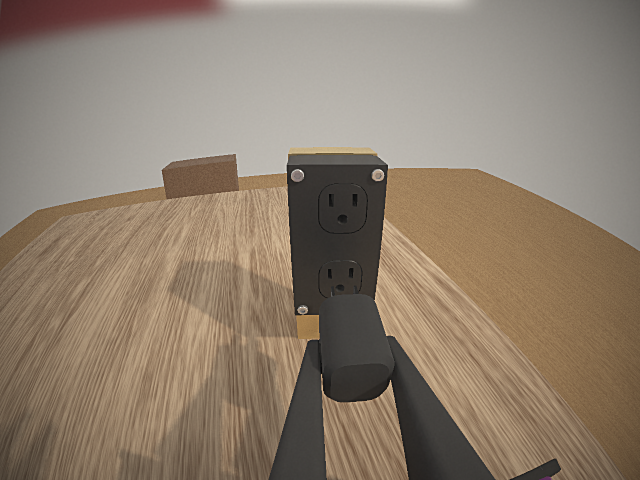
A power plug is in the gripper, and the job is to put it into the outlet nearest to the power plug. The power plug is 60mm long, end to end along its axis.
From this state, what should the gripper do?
It's lined up and straight, so slide it straight in.

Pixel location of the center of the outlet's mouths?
[340, 280]

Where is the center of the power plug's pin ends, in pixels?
[343, 297]

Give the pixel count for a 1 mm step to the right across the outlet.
1.6

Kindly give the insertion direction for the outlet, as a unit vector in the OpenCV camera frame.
[-0.04, -0.45, 0.89]

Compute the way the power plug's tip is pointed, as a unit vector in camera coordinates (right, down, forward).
[-0.05, -0.45, 0.89]

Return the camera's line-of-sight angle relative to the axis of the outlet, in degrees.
35.4°

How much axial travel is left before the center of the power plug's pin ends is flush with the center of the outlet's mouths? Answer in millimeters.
16.0 mm

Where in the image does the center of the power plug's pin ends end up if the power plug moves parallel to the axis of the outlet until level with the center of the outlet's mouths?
[340, 281]
